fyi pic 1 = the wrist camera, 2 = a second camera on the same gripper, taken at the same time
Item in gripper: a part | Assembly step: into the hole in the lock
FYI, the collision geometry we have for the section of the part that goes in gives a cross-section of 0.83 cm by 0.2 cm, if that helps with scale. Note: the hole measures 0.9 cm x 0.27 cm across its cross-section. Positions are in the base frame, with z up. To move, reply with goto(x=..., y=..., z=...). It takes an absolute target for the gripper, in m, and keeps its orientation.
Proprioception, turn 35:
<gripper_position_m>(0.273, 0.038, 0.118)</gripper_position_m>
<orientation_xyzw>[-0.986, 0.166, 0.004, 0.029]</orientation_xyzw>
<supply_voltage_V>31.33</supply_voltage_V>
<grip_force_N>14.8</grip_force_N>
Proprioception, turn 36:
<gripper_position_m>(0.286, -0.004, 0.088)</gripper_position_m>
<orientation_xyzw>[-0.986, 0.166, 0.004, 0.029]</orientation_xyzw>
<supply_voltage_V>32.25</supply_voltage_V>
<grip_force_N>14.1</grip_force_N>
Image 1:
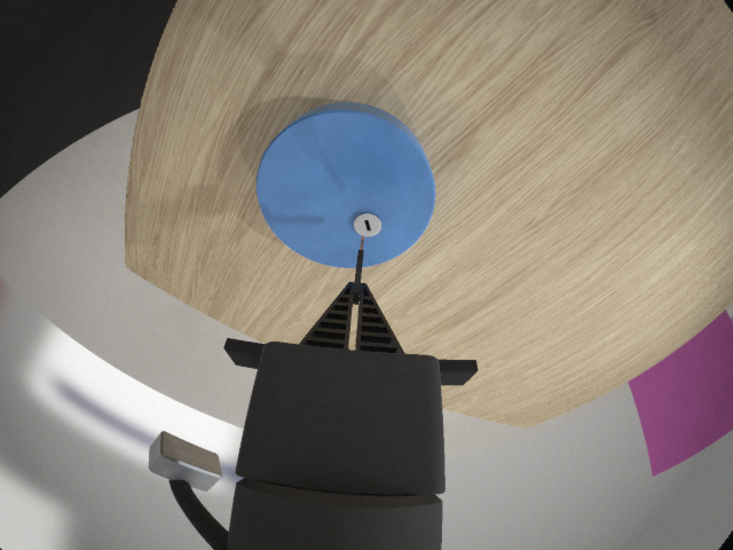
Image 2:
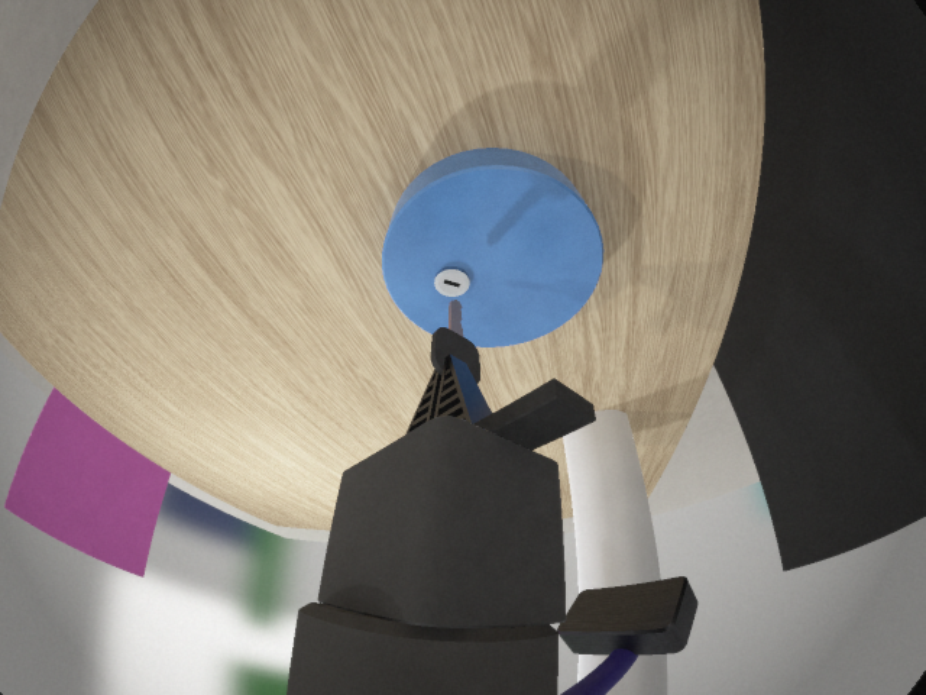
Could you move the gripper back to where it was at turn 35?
goto(x=0.273, y=0.038, z=0.118)
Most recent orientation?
[-0.986, 0.166, 0.004, 0.029]
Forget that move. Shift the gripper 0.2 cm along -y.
goto(x=0.286, y=-0.006, z=0.088)
